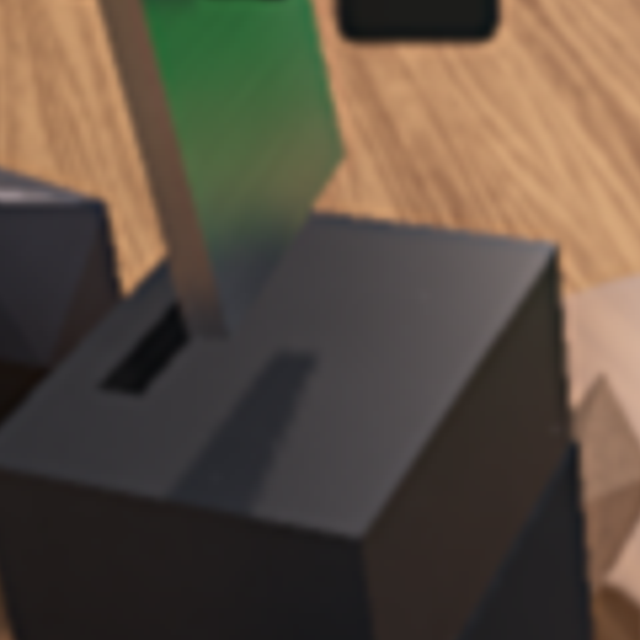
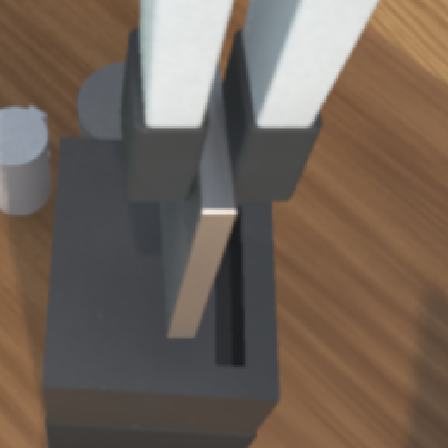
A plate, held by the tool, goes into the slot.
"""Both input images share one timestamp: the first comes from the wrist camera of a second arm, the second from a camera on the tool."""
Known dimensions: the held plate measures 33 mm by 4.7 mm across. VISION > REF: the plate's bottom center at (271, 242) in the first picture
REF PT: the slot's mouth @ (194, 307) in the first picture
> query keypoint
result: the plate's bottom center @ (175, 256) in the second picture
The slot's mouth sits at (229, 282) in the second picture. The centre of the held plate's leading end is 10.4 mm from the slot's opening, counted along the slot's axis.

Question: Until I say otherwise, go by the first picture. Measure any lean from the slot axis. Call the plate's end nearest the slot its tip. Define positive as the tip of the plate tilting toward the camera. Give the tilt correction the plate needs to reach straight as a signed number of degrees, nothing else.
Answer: 4
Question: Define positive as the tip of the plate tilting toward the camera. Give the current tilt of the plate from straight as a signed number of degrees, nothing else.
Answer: -4
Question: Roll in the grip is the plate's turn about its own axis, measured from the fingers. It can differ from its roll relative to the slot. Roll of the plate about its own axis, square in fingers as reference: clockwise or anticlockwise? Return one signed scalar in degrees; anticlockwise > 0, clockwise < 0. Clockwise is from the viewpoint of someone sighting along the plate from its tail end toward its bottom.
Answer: -1
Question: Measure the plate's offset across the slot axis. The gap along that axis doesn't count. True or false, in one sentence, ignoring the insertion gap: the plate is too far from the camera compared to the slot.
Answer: False, it is not too far from the camera.
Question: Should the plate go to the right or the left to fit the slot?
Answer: It should go to the left.
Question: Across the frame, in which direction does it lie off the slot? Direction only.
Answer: right
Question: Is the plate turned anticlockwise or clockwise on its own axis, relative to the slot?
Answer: Anticlockwise
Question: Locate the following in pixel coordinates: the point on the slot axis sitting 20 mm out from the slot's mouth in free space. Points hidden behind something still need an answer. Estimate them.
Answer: (167, 150)
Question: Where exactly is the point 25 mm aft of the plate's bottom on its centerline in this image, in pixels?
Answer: (223, 44)
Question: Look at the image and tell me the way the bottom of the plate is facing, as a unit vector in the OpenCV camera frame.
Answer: [0.15, 0.84, 0.53]
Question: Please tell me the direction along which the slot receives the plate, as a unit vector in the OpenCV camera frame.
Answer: [0.08, 0.88, 0.46]
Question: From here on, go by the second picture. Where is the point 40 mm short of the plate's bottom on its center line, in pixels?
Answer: (207, 123)
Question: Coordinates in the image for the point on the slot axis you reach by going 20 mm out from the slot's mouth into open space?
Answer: (245, 239)
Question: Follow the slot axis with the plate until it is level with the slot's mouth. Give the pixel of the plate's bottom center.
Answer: (170, 277)
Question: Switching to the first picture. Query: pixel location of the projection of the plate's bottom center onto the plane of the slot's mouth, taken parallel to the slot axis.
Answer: (284, 323)
